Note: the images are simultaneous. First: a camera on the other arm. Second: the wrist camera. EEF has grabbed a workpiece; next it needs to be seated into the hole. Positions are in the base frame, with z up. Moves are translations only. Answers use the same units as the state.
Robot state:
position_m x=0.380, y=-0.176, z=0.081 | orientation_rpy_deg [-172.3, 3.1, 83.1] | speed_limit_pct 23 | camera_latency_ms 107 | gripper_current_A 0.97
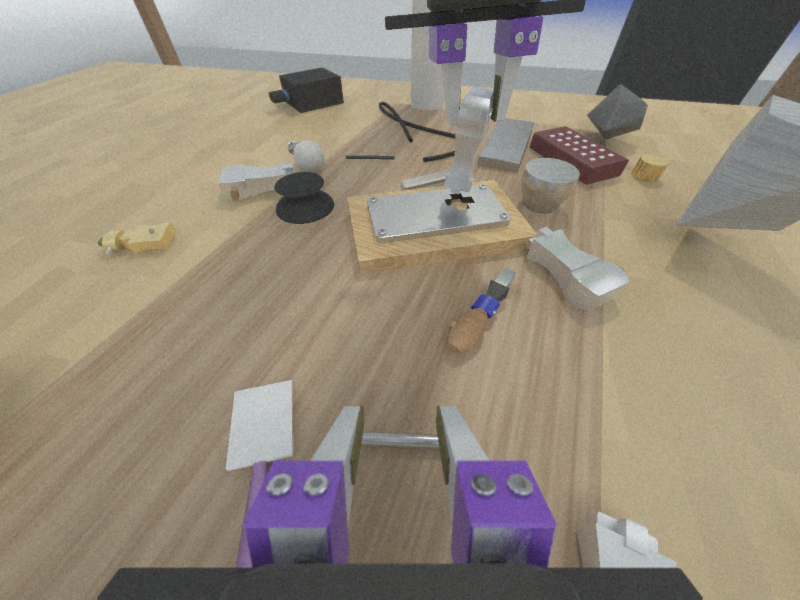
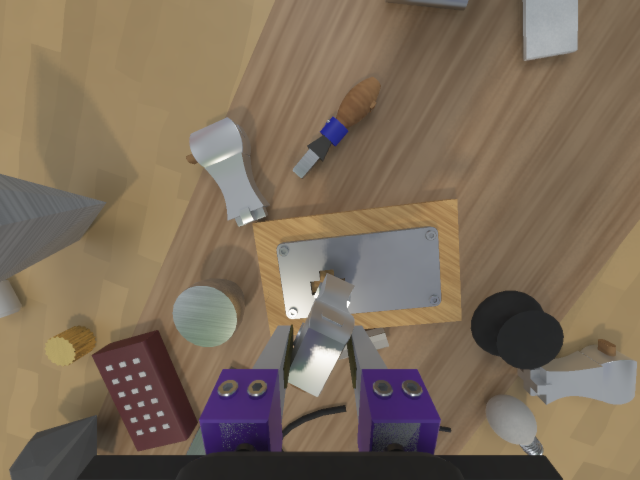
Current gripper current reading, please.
0.97 A
